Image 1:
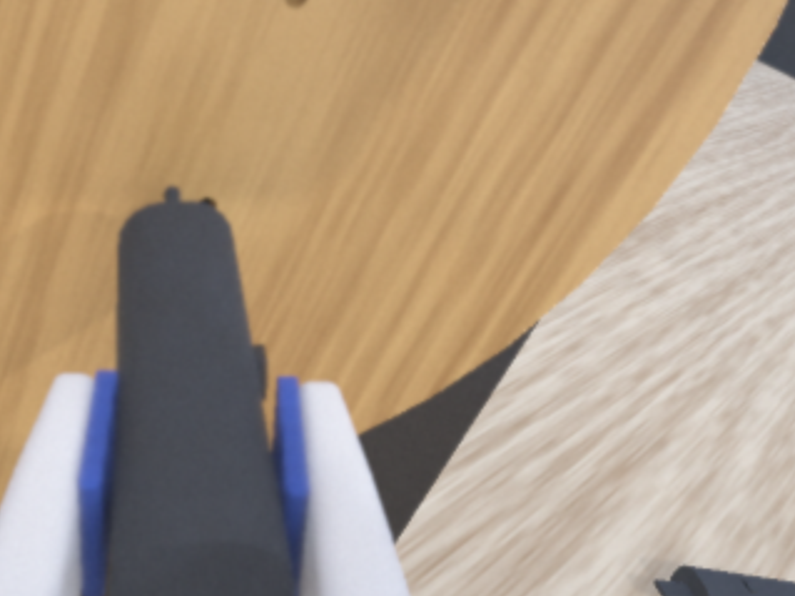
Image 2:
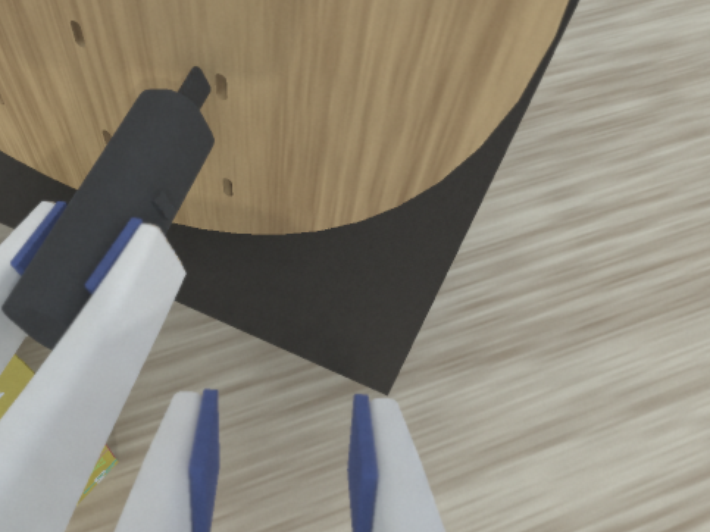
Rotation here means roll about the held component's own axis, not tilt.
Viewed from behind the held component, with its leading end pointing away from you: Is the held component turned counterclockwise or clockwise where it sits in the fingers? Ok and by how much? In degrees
3 degrees counterclockwise

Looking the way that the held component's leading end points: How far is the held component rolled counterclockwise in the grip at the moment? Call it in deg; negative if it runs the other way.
3
